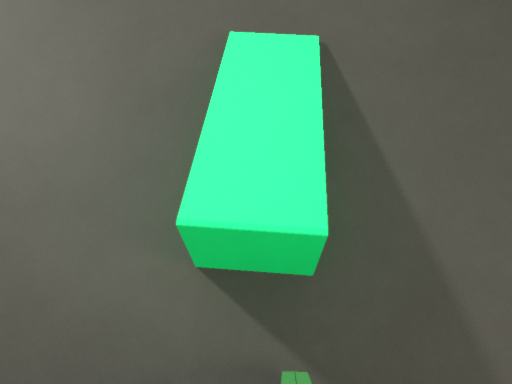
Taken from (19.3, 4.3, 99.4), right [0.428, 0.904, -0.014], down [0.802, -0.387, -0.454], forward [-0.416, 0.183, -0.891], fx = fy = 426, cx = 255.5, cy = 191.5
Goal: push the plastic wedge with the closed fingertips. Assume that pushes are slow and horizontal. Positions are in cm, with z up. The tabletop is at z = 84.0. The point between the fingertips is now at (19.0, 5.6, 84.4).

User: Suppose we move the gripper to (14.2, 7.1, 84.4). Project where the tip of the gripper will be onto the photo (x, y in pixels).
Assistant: (271, 234)

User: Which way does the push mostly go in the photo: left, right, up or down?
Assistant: up

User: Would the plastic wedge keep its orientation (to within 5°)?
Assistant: Yes
